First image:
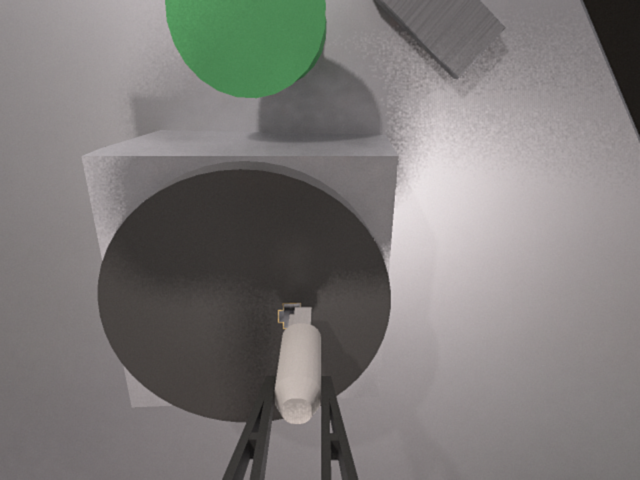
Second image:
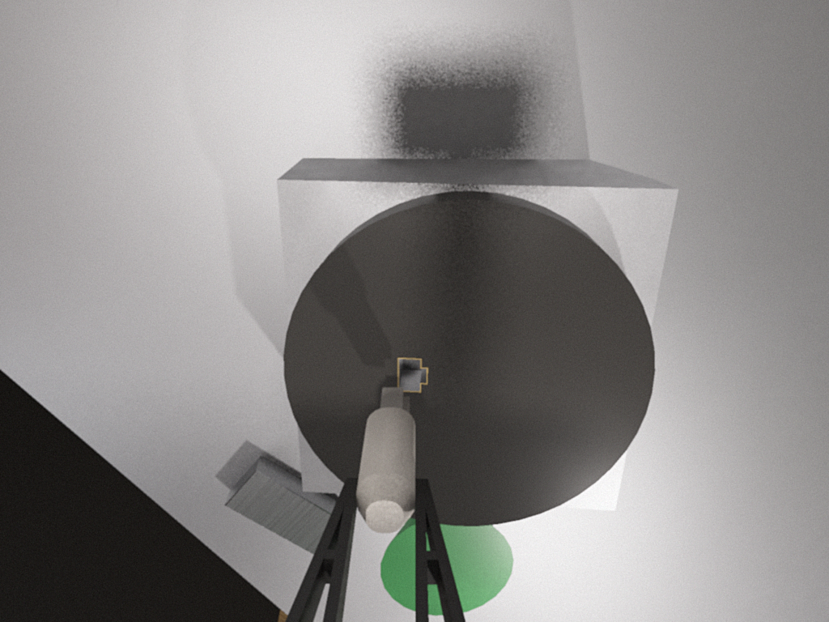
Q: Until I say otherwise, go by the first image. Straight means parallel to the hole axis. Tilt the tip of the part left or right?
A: Left
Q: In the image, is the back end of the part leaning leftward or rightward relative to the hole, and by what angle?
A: Leftward, 4.1°
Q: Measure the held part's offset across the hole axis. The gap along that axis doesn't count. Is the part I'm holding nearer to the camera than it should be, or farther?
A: It's nearer than it should be.
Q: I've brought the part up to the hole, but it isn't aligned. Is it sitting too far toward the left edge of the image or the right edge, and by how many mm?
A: The right edge, 4.7 mm
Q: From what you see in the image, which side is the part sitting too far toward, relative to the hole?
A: The right
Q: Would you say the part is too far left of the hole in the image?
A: No
